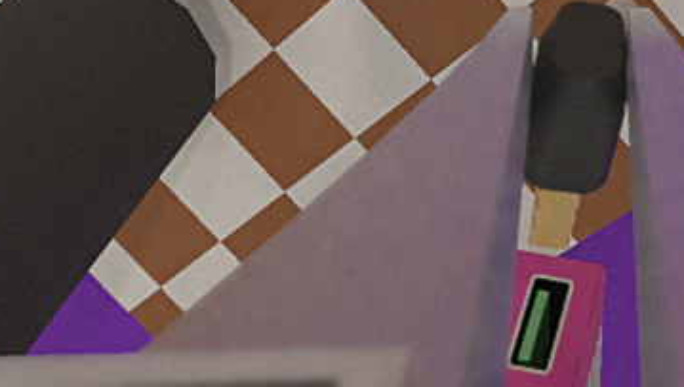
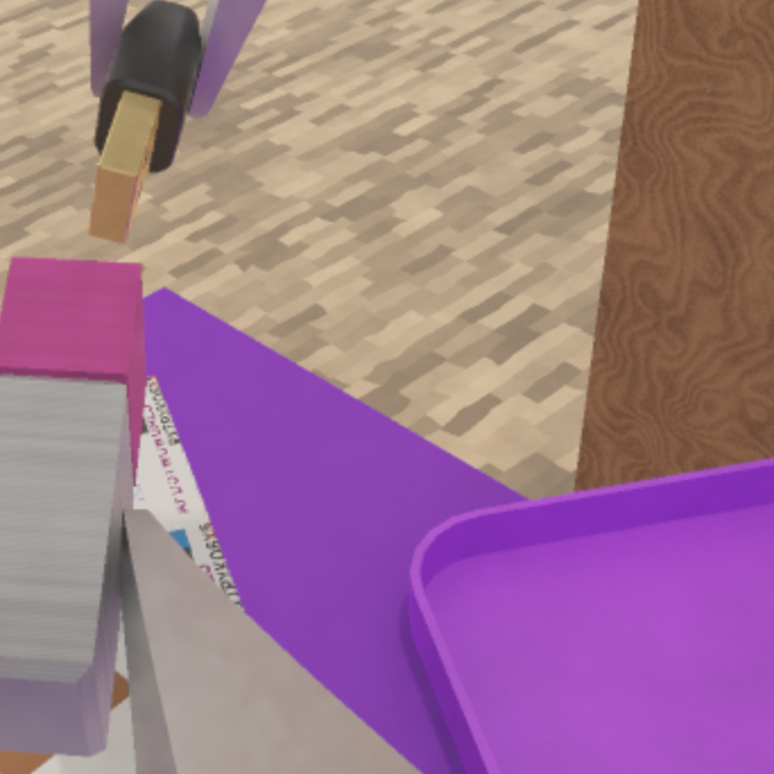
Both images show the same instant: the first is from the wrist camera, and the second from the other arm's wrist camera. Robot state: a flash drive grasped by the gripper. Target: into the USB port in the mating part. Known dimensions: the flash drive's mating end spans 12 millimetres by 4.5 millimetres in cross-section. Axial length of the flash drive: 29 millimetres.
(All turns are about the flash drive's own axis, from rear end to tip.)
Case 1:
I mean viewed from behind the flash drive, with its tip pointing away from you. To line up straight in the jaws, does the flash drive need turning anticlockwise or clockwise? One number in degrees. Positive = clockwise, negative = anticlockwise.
-3
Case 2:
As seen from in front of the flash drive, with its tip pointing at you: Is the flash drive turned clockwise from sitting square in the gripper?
no
